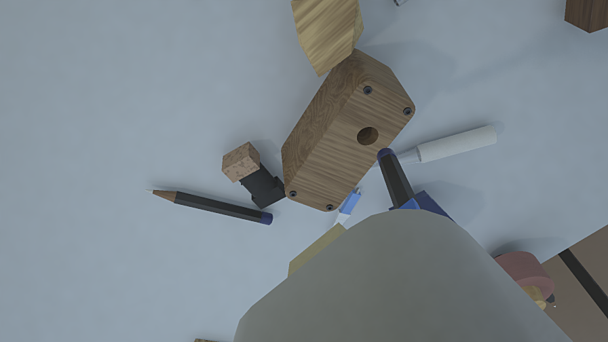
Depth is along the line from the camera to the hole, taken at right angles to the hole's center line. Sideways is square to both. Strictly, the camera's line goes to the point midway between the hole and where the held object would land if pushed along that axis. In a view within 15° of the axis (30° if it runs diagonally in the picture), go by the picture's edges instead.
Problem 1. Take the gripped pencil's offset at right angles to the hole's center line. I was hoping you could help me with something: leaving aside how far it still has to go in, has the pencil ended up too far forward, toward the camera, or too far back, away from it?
back
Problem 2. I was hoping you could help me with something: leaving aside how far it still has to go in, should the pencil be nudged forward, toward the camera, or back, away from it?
forward
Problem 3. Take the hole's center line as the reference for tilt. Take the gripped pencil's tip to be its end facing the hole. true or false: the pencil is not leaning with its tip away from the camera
false
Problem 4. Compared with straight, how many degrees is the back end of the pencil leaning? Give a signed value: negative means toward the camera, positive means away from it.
-18°
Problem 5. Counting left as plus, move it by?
4.6 mm
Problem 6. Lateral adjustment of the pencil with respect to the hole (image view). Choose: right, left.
Left
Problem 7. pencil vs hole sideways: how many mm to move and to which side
4.6 mm, left
